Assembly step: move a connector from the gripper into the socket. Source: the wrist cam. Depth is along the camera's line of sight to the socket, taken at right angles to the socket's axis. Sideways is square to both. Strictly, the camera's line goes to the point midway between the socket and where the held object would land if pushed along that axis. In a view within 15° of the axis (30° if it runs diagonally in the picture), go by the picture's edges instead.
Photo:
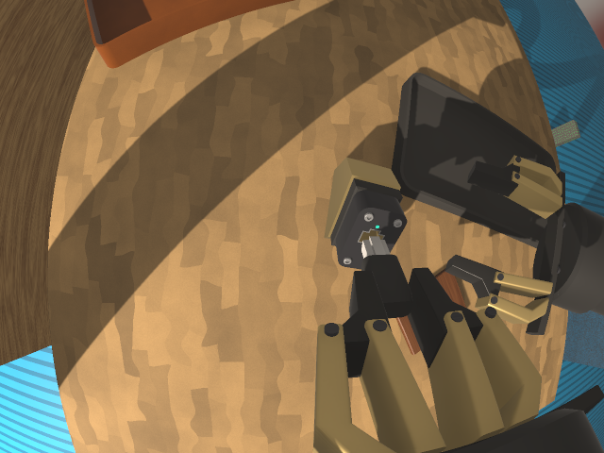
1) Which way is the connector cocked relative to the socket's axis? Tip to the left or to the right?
left

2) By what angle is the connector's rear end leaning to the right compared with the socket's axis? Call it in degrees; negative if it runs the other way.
2.4

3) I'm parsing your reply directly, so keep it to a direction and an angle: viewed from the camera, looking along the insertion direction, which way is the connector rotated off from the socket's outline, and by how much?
counterclockwise 14.2°

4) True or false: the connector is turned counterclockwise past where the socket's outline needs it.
True

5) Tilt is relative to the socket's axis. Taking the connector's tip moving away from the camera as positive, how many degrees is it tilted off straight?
4.4°

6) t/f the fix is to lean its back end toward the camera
false
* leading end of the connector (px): (372, 244)
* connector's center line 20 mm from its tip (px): (381, 270)
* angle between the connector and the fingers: 5.3 degrees
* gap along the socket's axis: 4.6 mm
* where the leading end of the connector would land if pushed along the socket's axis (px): (371, 238)
